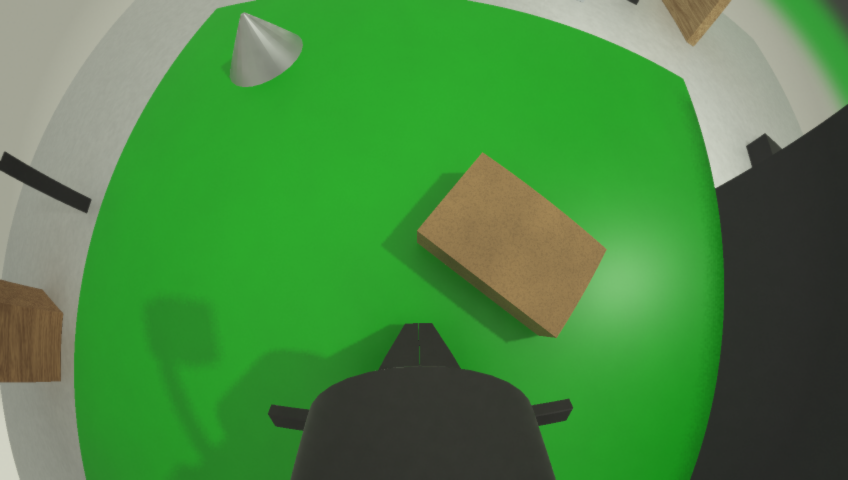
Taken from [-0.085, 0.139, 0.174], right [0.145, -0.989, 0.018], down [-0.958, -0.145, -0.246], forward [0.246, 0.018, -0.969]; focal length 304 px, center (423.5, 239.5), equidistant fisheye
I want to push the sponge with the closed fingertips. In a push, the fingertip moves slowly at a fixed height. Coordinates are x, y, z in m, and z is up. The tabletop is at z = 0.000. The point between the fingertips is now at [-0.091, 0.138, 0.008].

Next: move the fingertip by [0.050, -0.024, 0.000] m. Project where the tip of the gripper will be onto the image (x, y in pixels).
[472, 244]

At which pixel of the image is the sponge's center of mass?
[513, 246]

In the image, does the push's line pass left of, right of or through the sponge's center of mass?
Left of it

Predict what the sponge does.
It slides, and turns clockwise by about 15° (seen from above).

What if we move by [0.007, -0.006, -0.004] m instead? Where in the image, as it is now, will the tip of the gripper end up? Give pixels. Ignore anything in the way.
[431, 315]
